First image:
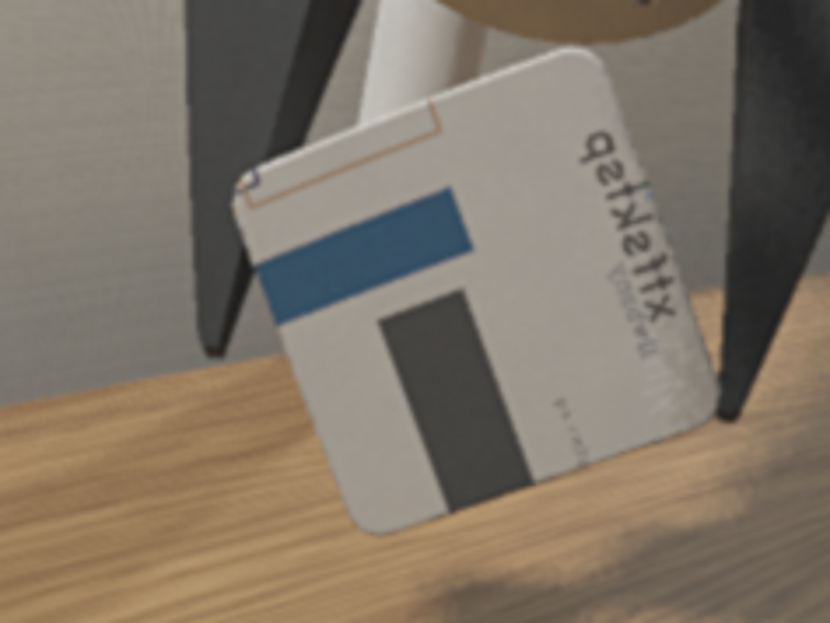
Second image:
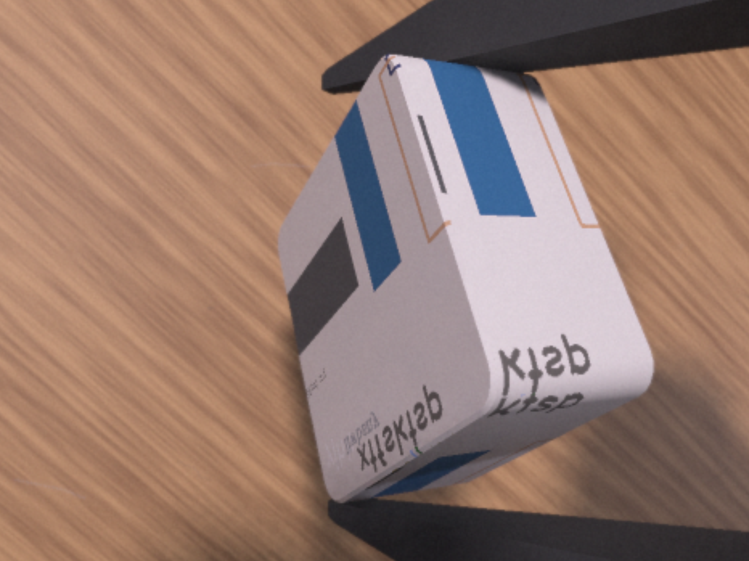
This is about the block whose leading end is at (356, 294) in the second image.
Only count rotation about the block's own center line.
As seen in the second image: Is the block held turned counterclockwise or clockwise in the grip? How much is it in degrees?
27 degrees counterclockwise

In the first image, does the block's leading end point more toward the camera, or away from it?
toward
